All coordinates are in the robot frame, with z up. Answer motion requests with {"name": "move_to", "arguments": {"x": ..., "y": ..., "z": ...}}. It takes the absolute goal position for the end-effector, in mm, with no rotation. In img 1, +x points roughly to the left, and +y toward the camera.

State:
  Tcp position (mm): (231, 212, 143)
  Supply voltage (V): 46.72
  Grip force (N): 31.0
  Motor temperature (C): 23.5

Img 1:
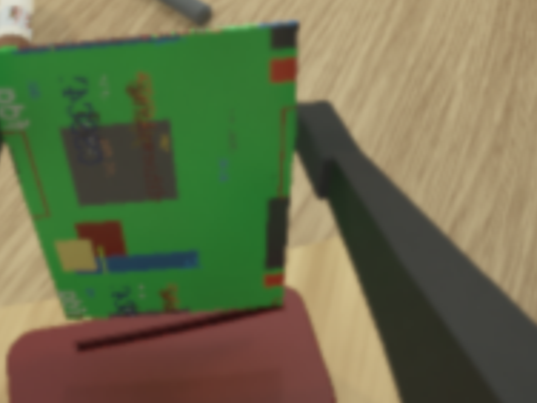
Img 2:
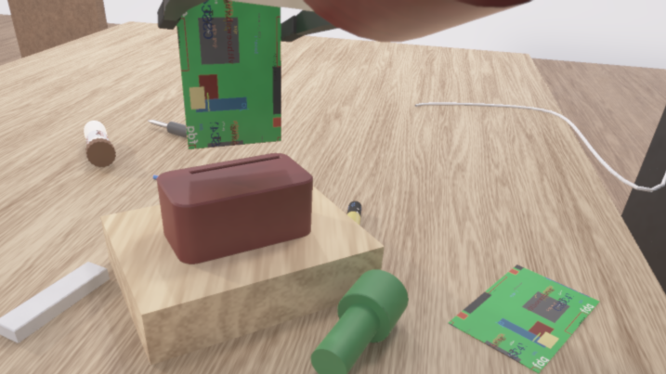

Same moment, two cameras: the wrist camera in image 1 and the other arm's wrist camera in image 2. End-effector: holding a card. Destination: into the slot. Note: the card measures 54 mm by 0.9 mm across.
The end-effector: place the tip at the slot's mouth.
{"name": "move_to", "arguments": {"x": 230, "y": 210, "z": 130}}
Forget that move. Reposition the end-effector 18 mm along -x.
{"name": "move_to", "arguments": {"x": 213, "y": 212, "z": 143}}
